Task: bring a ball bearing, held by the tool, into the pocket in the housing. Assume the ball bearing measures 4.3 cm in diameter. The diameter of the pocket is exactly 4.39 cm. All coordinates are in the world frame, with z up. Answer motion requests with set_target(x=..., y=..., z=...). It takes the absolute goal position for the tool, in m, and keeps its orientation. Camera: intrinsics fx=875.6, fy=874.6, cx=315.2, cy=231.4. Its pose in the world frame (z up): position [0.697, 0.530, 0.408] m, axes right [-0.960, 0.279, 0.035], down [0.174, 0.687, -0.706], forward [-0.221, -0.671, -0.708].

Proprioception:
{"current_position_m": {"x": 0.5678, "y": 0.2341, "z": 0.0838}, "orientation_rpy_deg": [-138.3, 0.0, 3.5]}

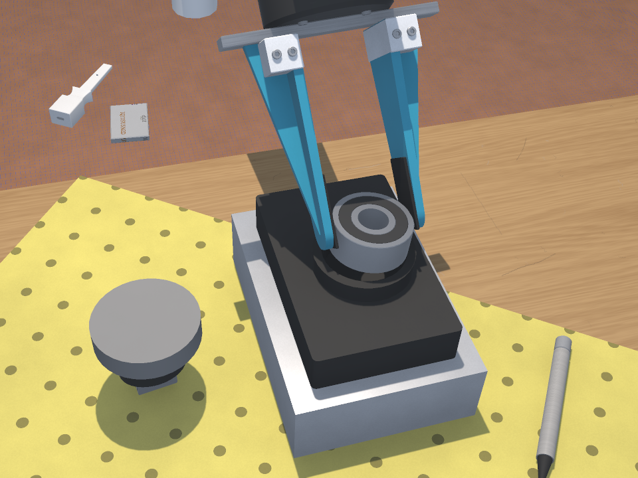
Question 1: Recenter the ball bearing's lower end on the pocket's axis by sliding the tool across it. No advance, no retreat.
set_target(x=0.5700, y=0.2353, z=0.0838)
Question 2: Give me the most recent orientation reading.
[-138.3, 0.0, 3.5]
